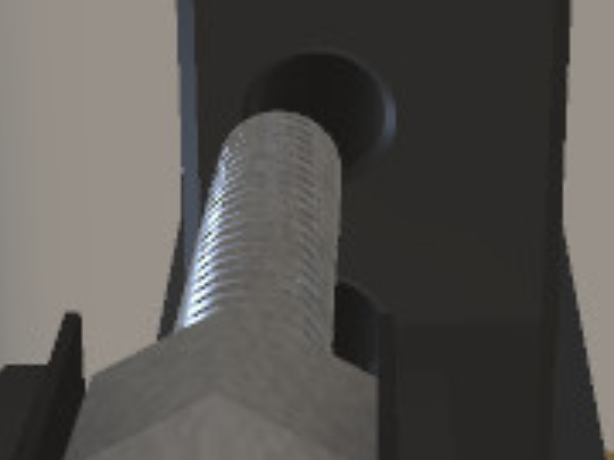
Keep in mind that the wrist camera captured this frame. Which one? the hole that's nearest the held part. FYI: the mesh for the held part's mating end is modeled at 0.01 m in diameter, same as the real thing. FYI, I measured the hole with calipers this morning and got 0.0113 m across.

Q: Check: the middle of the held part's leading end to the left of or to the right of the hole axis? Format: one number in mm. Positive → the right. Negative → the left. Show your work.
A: Tip at (279, 166), hole at (318, 118)
Gap along the axis ≈ 8.5 mm
Pushed straight in, it lands at (285, 118)
Its miss has a component of 32.7 px to the left
Scale that way ≈ 11.91 px/mm
Offset = 32.7 / 11.91 = 2.7 mm
Answer: -2.7
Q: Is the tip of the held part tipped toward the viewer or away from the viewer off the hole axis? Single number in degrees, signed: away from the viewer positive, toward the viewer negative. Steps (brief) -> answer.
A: Tip at (279, 166)
30 mm back along its center line: (246, 380)
If it were straight, that would be at (251, 406)
The difference has a component of 25.2 px toward the viewer
At about 14.38 px/mm, that's 25.2 / 14.38 = 1.8 mm
Its rear end leans asin(1.8 / 30) = 3° that way, so its tip points away from the viewer
Answer: 3
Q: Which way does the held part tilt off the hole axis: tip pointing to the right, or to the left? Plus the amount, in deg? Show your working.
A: Tip at (279, 166)
30 mm back along its center line: (246, 380)
If it were straight, that would be at (251, 406)
The difference has a component of 7.0 px to the left
At about 16.76 px/mm, that's 7.0 / 16.76 = 0.4 mm
Its rear end leans asin(0.4 / 30) = 1° that way, so its tip points to the right
Answer: right, 1 degree
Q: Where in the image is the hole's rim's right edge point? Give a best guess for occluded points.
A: (384, 124)
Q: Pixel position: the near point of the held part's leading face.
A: (285, 110)
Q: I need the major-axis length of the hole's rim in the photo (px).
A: 134 px
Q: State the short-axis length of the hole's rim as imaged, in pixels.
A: 121 px
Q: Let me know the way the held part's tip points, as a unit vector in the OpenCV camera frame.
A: [0.01, -0.22, 0.97]
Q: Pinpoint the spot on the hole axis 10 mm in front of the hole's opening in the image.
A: (314, 175)
